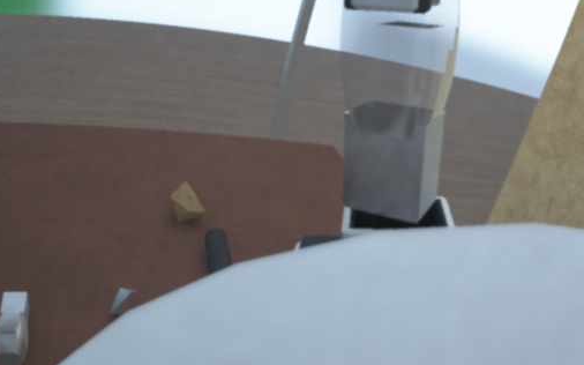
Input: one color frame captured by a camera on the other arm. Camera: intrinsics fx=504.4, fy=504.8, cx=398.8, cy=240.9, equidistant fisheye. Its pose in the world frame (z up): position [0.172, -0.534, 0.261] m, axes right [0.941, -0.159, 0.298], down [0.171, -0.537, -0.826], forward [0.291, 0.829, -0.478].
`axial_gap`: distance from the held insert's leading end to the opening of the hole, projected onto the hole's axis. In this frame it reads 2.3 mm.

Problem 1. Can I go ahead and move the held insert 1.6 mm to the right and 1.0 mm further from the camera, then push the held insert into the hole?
Not yet. Turn the held insert 24 degrees anticlockwise, as seen from its tail end. Then make that move, and push it straight in.

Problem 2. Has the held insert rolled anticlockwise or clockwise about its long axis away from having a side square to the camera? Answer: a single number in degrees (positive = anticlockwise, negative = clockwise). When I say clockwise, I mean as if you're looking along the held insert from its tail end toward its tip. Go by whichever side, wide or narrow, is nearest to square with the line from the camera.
-21

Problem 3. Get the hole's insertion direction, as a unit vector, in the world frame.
[0.24, -0.05, -0.97]

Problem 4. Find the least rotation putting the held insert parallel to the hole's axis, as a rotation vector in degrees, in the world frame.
[0, 0, 0]

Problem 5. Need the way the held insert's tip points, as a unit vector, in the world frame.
[0.24, -0.05, -0.97]

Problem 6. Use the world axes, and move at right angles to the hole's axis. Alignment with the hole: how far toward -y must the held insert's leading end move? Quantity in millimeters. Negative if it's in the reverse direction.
-0.7

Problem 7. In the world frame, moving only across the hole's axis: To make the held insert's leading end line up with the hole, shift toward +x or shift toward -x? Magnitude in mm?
+x, 1.8 mm

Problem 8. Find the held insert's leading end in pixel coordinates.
(390, 204)

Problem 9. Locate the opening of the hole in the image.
(398, 212)

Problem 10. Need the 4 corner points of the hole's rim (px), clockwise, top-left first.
(355, 197), (437, 200), (445, 229), (353, 226)

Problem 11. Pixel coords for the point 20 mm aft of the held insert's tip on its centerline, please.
(396, 110)

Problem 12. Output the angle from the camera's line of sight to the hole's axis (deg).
64 degrees

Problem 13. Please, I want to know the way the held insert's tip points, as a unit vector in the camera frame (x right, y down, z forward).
[-0.06, 0.87, 0.49]

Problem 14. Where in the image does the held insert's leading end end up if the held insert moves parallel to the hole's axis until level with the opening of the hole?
(390, 214)

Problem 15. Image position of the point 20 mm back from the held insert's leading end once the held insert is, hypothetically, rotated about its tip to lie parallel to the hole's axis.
(396, 110)
